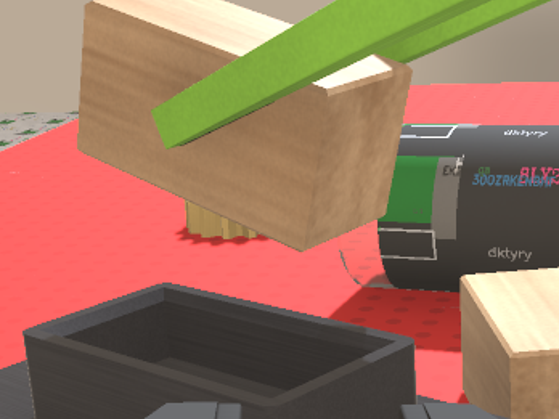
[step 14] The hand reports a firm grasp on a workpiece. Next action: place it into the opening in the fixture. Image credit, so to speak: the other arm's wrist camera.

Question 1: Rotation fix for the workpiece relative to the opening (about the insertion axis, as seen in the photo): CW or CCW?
CW
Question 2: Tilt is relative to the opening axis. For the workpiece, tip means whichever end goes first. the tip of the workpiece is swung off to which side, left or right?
left
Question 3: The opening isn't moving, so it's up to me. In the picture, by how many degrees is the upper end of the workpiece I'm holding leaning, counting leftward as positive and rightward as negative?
-11°
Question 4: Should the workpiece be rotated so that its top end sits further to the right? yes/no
no
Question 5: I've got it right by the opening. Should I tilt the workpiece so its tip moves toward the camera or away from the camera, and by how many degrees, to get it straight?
Tip toward the camera, 11°
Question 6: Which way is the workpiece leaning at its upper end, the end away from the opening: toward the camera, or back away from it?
Toward the camera
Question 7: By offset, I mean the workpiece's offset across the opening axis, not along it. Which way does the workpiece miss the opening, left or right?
right
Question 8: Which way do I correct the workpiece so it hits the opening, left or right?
left
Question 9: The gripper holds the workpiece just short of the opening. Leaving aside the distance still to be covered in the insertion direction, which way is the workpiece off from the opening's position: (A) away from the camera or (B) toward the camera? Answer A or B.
A
